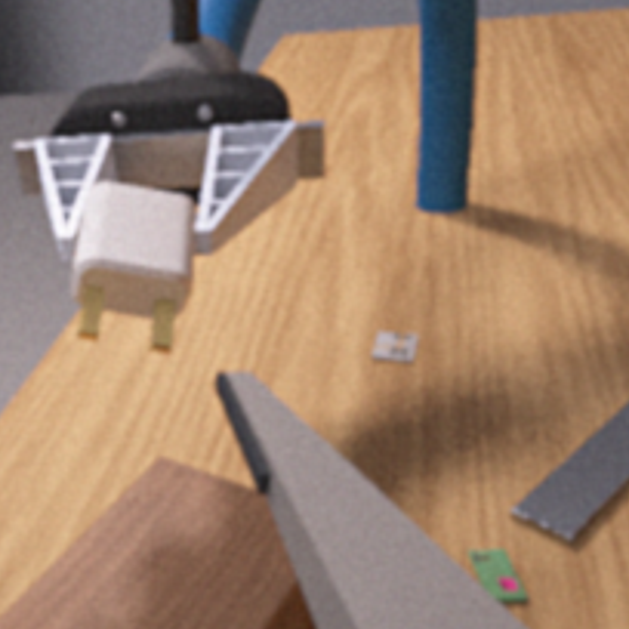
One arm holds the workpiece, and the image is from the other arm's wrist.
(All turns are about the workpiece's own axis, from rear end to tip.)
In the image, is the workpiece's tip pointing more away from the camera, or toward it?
Toward
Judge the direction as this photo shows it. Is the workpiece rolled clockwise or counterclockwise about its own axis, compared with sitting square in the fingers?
Clockwise
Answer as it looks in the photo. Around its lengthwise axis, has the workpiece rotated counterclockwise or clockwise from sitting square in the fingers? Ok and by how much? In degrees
19.2 degrees clockwise
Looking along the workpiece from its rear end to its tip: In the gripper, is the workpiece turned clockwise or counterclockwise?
Counterclockwise
